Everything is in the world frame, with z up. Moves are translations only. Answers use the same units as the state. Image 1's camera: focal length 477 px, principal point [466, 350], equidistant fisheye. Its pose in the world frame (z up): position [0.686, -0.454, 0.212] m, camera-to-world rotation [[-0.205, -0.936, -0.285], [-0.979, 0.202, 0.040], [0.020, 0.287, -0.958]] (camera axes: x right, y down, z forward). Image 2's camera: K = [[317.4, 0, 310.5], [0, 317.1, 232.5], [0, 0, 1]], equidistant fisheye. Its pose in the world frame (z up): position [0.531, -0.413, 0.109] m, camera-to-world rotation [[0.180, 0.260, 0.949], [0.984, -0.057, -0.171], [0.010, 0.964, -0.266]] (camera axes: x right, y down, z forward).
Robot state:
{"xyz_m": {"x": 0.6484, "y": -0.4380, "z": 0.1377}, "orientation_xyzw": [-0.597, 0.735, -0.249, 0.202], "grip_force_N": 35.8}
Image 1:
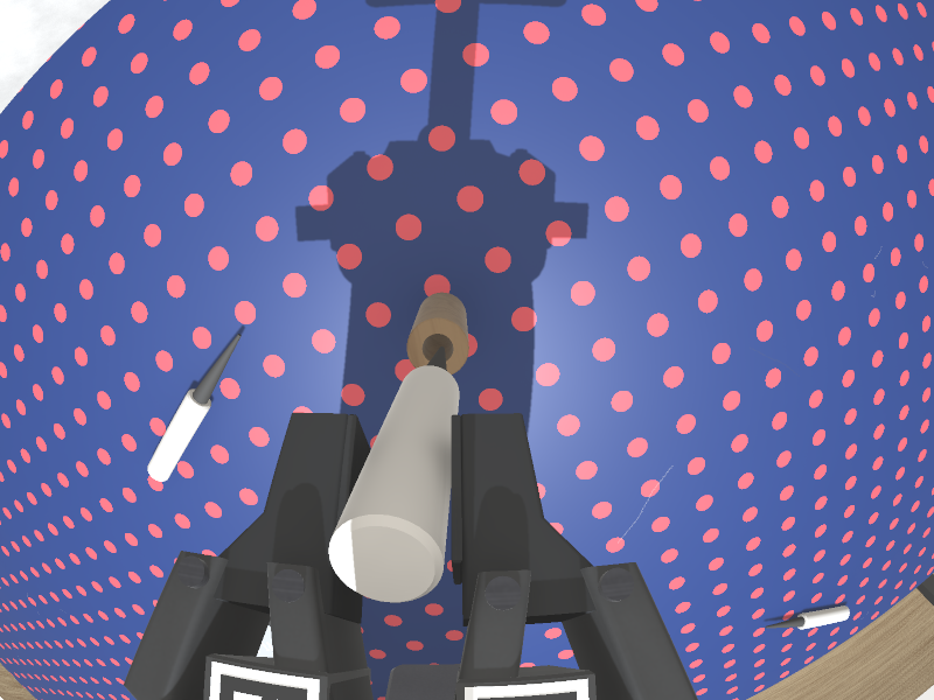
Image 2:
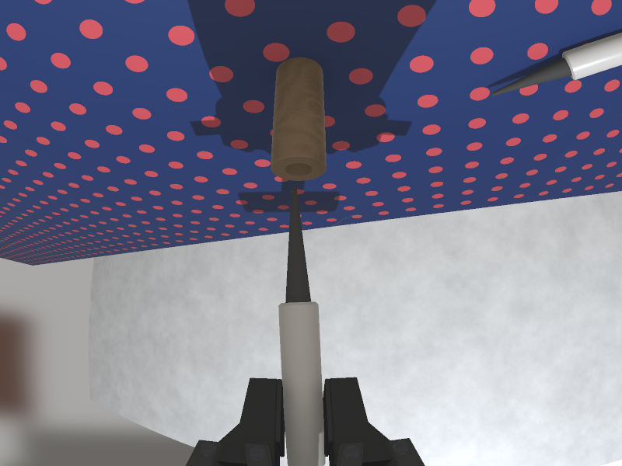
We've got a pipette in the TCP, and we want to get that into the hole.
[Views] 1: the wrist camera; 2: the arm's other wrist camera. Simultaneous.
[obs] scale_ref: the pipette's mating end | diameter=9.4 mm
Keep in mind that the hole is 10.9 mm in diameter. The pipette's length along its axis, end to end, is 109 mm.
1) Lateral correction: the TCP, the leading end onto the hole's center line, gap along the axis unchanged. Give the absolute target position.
{"x": 0.6469, "y": -0.4359, "z": 0.1377}
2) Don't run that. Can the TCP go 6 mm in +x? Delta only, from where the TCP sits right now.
{"x": 0.0060, "y": 0.0000, "z": 0.0000}
